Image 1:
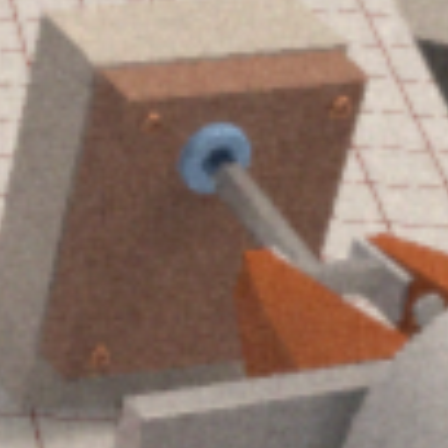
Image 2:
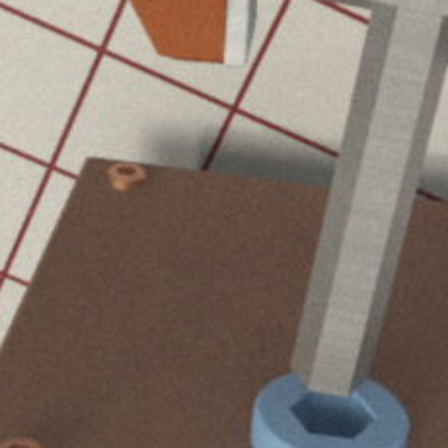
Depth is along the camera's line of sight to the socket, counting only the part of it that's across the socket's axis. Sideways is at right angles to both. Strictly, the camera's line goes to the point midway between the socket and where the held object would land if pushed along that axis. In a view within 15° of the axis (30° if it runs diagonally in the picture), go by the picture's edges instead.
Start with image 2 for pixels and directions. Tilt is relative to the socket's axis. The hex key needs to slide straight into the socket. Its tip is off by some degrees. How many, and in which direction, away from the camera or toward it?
2 degrees, toward the camera.
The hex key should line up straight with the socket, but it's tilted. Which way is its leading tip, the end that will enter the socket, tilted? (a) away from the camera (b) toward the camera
b
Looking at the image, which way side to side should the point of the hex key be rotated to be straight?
Right
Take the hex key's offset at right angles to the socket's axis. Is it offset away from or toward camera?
Away
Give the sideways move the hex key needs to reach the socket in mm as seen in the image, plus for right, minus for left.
+0.8 mm
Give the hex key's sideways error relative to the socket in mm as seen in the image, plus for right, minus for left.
-0.8 mm
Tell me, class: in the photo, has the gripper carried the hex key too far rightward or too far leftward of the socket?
It has carried it too far leftward.
